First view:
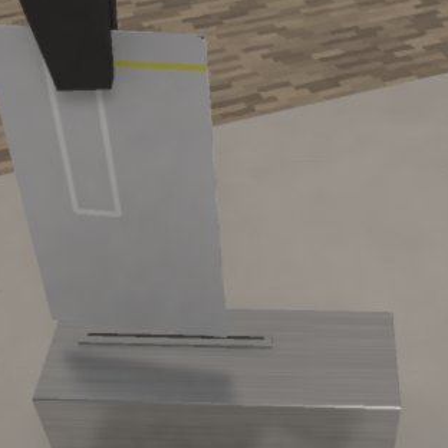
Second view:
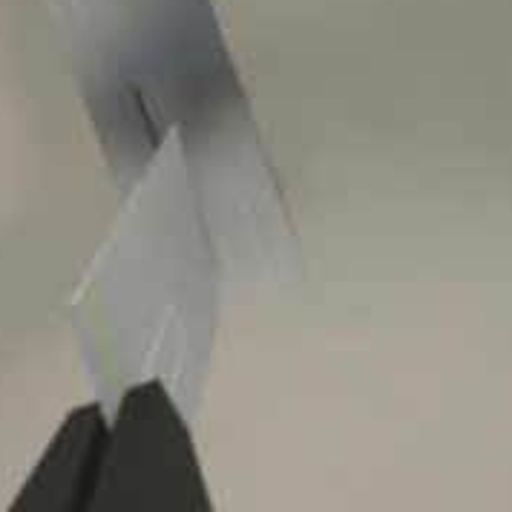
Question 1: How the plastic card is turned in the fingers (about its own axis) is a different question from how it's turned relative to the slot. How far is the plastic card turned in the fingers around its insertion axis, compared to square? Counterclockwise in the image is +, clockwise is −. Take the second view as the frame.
-13°
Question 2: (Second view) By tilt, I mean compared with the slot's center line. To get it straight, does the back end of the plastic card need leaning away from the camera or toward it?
Toward the camera
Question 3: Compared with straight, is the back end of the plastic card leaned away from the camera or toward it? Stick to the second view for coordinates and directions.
Away from the camera
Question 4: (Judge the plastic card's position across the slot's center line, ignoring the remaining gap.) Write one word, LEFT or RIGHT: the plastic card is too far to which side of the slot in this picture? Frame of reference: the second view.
RIGHT
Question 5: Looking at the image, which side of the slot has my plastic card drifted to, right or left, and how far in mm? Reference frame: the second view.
Right, 7.3 mm
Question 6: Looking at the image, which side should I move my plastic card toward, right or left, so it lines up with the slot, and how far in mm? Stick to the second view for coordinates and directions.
Left, 7.3 mm
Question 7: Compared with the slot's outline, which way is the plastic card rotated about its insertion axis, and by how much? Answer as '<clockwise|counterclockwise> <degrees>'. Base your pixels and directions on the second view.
clockwise 8
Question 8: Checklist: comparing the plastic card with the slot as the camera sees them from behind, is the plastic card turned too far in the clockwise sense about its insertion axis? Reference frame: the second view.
Yes
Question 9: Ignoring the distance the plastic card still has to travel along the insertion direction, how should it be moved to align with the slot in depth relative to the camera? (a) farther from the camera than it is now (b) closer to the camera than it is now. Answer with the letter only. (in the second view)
b
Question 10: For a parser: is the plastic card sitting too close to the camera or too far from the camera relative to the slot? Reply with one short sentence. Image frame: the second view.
It is too far from the camera.
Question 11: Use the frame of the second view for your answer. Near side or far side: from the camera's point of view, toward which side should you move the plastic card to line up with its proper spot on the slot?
Near side
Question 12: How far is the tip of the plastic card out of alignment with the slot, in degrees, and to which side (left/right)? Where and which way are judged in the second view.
8 degrees, right
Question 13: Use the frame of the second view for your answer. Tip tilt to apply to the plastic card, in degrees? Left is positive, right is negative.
+8°
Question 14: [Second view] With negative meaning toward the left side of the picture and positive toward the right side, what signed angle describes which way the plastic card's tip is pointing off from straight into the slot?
+8°
